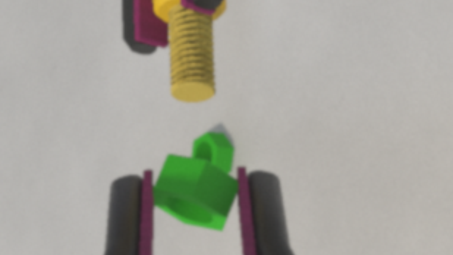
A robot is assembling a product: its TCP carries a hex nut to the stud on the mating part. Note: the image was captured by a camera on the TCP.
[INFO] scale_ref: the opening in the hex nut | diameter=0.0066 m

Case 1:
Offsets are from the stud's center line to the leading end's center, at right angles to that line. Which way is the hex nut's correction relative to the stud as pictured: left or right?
Left

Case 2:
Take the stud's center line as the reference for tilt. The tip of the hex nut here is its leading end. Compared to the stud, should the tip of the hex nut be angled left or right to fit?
Left.

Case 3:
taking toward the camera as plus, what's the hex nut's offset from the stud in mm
+2.4 mm

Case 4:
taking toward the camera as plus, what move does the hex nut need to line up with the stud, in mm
-2.4 mm

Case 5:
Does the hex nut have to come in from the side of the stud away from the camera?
No
